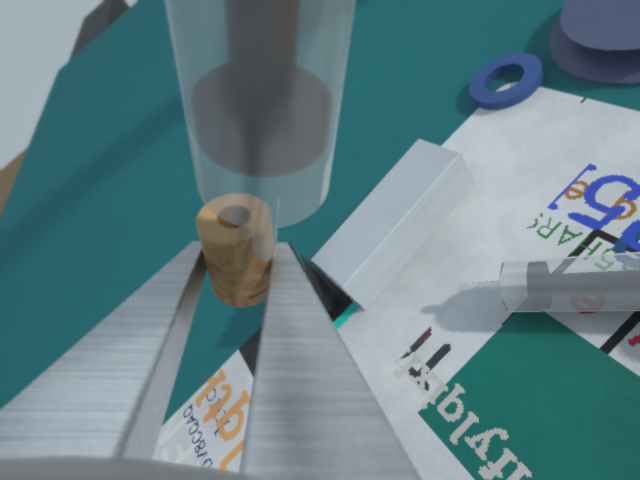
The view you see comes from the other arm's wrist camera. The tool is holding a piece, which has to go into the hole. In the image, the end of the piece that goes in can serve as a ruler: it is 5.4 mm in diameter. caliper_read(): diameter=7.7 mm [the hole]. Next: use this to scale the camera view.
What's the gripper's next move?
Swing the piece's rear end 3 deg left and 7 deg away from the camera, pivoting on its tip. Move the piece 5.4 mm left and 14.4 mm away from the camera. Then slide it straight in.
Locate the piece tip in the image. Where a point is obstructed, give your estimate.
(264, 252)
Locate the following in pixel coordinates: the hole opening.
(233, 216)
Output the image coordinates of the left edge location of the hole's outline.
(216, 218)
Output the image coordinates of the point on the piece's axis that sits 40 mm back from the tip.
(263, 81)
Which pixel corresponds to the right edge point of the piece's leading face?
(275, 251)
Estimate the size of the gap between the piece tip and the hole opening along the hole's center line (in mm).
2.2 mm
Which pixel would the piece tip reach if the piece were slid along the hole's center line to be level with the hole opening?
(265, 259)
